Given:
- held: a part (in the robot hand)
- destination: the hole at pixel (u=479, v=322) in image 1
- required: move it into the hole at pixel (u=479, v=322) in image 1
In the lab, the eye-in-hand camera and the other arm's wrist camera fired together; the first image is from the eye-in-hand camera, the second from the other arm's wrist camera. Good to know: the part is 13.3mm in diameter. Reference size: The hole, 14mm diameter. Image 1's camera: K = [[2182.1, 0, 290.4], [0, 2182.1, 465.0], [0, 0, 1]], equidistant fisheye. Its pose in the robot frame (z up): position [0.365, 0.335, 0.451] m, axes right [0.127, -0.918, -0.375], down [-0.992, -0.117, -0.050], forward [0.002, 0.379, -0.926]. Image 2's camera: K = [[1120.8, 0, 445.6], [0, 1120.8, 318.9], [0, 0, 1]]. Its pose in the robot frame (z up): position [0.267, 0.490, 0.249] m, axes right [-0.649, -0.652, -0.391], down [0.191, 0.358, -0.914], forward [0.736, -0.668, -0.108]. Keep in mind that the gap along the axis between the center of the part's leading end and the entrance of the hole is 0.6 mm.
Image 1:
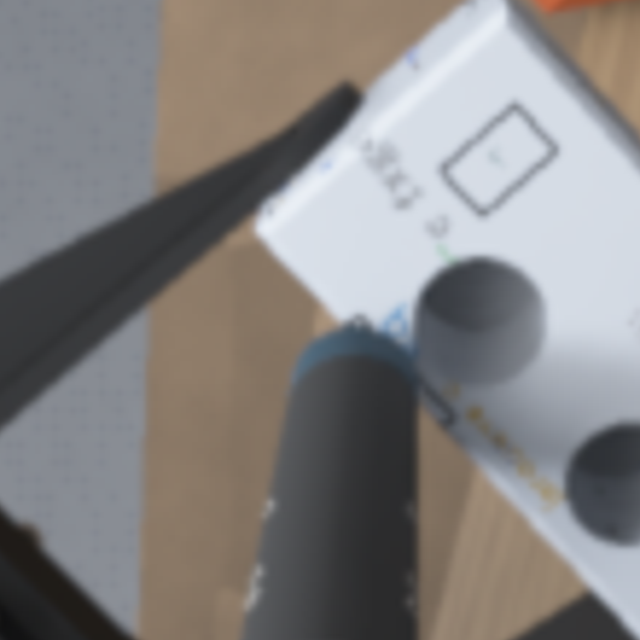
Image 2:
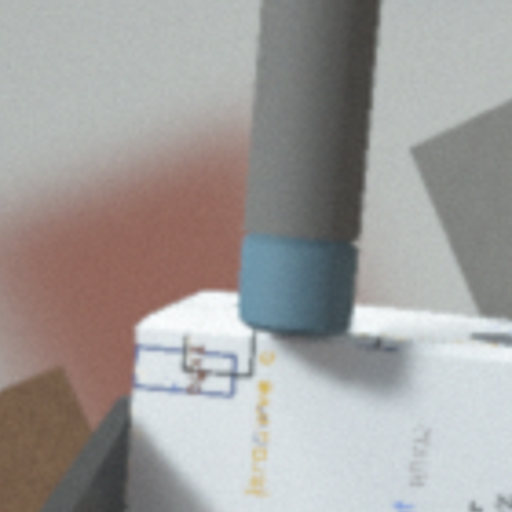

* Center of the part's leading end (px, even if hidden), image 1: [355, 385]
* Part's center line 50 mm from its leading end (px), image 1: [337, 563]
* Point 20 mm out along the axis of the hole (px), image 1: [485, 379]
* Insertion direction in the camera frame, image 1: [0.06, -0.33, 0.94]
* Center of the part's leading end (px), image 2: [294, 329]
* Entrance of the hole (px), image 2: [336, 323]
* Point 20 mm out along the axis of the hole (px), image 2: [350, 166]
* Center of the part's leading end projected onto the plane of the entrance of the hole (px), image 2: [294, 334]
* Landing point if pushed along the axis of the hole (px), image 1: [355, 383]
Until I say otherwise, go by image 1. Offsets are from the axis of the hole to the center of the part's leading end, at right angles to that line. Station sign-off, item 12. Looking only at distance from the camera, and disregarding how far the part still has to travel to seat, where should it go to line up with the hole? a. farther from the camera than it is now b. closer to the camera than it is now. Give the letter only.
b
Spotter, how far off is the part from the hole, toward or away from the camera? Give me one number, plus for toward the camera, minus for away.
-6.7 mm
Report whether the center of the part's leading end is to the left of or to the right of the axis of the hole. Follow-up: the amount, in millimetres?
Left, 12.8 mm
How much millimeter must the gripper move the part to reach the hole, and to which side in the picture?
12.8 mm to the right
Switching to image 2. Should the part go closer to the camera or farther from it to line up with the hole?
Farther
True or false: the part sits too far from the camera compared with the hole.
False
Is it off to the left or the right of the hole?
left
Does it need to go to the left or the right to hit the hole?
right
